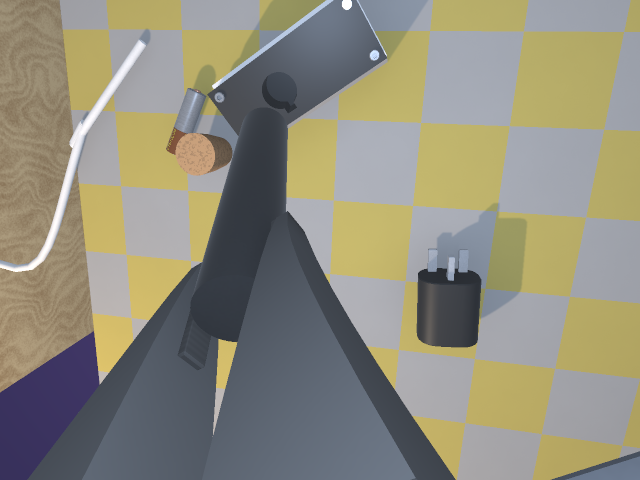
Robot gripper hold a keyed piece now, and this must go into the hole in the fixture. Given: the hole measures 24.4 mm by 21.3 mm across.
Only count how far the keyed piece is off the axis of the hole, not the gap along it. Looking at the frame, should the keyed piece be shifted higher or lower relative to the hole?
Higher

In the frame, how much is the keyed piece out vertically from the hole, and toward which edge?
2.6 mm, toward the bottom edge
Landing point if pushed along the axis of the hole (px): (281, 95)
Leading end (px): (264, 130)
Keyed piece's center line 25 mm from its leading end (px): (261, 153)

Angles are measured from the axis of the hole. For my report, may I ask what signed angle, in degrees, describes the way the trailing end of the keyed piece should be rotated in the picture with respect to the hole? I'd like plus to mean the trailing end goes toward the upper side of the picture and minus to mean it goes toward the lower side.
+6°

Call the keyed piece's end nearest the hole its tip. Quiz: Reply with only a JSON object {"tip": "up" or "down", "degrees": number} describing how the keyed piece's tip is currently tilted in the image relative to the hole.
{"tip": "up", "degrees": 6}
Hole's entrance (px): (279, 90)
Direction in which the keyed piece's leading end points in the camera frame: [-0.05, -0.57, 0.82]

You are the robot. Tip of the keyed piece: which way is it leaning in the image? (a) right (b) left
b

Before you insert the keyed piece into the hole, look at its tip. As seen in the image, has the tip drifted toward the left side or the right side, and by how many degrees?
The left side, 4 degrees
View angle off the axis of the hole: 11°
